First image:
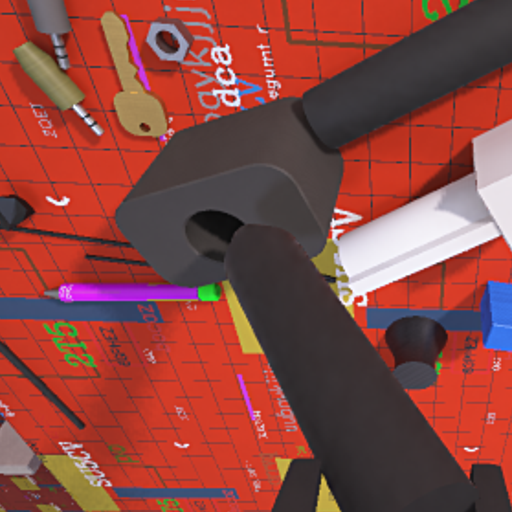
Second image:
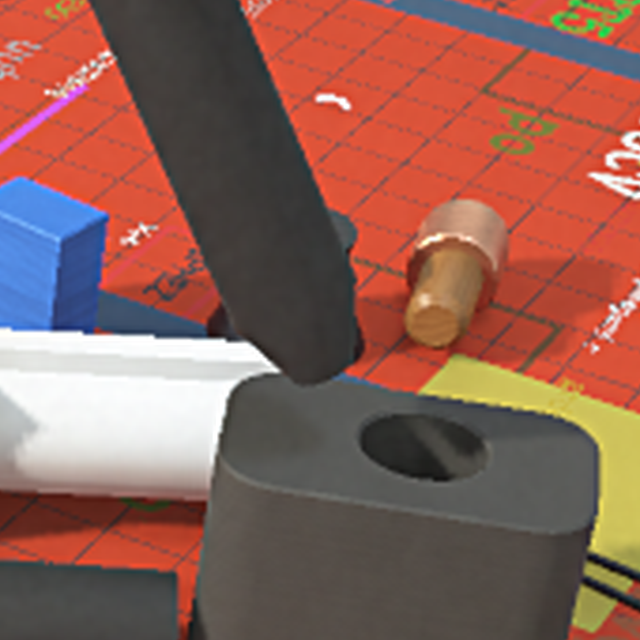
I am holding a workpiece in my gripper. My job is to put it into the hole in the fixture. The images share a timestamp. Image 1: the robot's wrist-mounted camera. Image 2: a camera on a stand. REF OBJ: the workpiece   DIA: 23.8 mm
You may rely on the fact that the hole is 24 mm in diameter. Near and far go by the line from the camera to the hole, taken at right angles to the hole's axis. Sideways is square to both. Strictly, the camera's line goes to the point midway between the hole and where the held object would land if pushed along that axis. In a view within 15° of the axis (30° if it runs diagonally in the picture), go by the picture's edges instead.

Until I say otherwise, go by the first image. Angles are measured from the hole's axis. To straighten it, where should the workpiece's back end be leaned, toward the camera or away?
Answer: It should be leaned away from the camera.
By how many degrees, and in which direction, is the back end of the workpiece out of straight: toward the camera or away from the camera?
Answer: 21.3°, toward the camera
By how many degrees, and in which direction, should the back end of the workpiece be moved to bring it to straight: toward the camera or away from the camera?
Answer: 21.3°, away from the camera
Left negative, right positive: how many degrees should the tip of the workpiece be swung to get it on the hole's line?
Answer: 23.0°
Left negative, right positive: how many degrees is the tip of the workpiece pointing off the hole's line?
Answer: -23.0°
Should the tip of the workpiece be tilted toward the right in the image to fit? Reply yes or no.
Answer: yes
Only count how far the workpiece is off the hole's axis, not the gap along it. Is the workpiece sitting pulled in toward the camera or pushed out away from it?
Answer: Pulled in toward the camera, 19 mm.
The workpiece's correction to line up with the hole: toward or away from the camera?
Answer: Away
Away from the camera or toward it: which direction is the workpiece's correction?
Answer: Away from the camera.
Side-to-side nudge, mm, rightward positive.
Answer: -9 mm
